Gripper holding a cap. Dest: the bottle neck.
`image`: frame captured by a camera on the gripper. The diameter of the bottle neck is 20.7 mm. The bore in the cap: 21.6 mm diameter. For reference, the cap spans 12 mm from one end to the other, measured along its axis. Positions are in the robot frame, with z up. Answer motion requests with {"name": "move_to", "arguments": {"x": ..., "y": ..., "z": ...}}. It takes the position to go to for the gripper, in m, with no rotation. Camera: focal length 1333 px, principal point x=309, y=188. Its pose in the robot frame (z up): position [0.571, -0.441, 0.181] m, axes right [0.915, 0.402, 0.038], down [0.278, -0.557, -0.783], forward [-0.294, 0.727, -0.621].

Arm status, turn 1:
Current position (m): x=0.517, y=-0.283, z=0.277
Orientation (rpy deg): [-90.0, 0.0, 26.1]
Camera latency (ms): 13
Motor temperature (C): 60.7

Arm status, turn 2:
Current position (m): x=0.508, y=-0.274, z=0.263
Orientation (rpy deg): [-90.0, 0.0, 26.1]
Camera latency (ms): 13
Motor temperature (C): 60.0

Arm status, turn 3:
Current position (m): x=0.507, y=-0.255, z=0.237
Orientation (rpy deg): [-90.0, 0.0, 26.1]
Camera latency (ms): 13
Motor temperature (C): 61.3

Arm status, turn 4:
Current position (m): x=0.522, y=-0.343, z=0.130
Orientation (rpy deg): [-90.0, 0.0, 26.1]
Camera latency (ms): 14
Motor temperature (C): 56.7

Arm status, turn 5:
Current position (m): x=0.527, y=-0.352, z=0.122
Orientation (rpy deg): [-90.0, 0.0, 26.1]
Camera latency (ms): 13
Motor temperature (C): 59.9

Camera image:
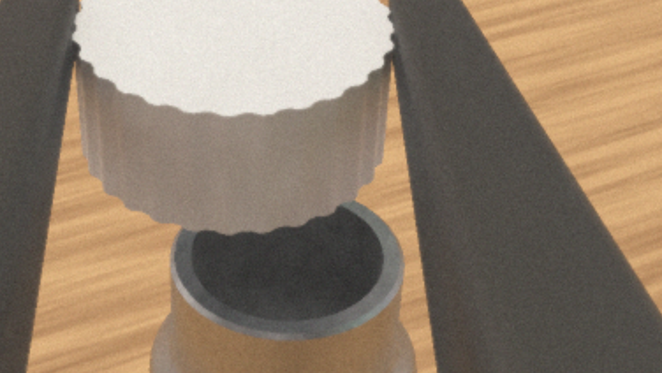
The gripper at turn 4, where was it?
x=0.522, y=-0.343, z=0.130
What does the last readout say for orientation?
[-90.0, 0.0, 26.1]
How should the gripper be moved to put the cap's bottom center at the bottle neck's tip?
{"name": "move_to", "arguments": {"x": 0.534, "y": -0.356, "z": 0.114}}
